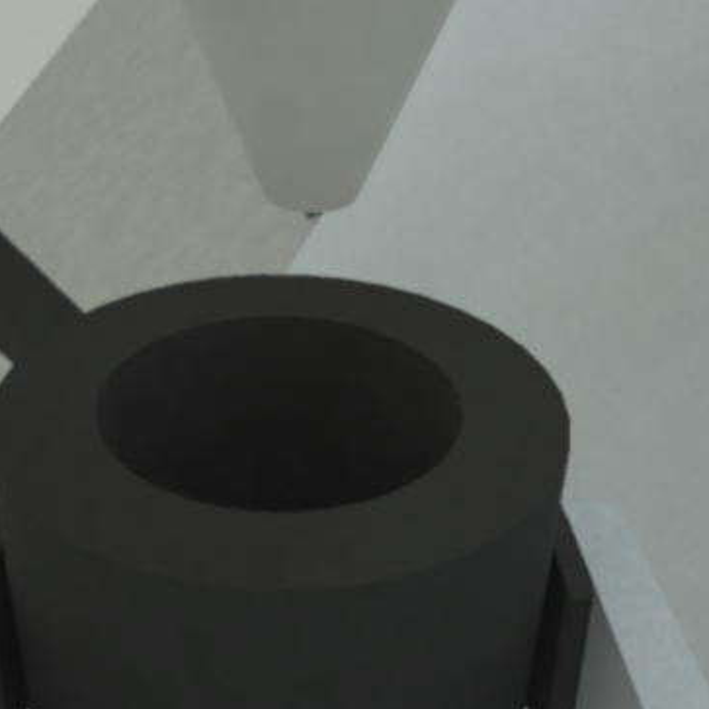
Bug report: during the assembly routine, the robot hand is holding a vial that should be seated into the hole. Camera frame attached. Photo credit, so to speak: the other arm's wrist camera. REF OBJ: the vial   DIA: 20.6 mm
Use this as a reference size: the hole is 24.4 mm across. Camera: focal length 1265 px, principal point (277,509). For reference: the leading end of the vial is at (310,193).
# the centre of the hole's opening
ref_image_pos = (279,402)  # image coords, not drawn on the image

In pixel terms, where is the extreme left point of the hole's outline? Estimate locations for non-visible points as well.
(96,400)
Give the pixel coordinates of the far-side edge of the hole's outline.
(281,316)
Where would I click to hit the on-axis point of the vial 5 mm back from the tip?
(312,102)
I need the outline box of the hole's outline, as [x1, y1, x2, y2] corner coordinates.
[95, 316, 462, 512]
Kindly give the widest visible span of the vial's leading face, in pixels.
94 px
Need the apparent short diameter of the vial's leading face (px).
37 px
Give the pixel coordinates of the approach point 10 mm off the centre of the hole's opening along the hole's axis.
(280,264)
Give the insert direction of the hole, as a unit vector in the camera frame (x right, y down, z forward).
[-0.01, 0.80, 0.60]
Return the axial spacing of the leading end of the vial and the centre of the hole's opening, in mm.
17 mm
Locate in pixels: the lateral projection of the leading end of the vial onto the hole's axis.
(281,152)
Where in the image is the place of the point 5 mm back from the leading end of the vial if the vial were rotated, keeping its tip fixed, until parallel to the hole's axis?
(312,102)
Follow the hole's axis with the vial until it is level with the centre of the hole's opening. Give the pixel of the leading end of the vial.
(304,453)
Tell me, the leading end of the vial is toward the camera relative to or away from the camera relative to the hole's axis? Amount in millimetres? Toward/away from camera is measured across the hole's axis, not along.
toward, 6 mm
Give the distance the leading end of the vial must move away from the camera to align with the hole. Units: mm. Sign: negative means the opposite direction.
+6
